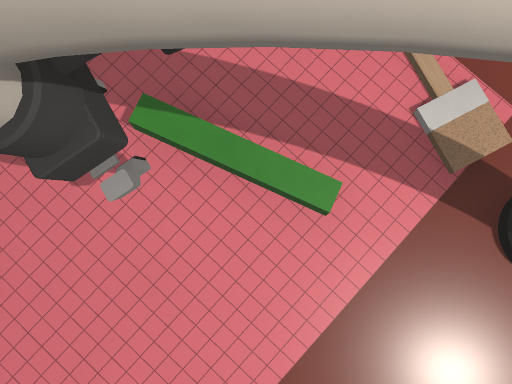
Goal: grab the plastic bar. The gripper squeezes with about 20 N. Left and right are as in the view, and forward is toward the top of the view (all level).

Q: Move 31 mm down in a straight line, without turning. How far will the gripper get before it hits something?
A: All the way
